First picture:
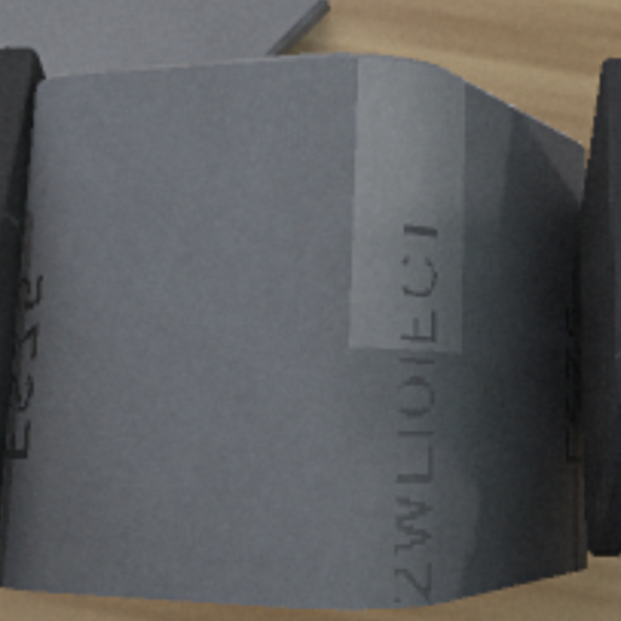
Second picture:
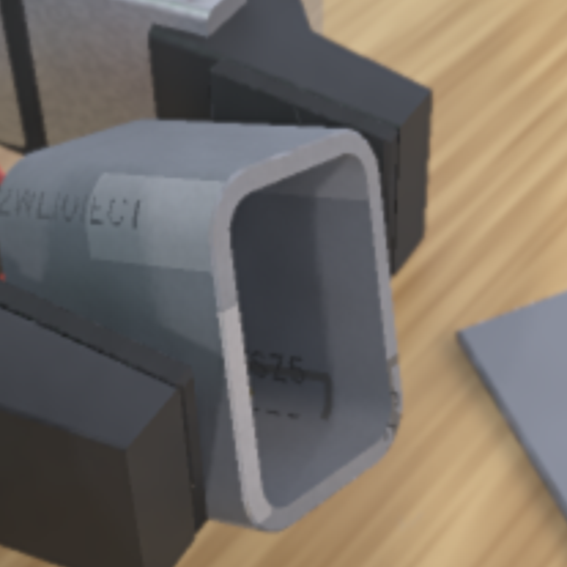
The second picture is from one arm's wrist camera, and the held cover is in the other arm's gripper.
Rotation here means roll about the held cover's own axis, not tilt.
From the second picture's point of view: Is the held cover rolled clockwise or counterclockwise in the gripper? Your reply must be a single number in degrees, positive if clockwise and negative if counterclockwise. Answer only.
22
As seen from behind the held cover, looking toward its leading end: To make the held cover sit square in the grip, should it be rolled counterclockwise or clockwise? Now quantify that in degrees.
Clockwise, 22°
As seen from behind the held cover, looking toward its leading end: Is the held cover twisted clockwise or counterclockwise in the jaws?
Counterclockwise
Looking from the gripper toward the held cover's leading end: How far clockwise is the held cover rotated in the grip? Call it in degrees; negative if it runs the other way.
-22
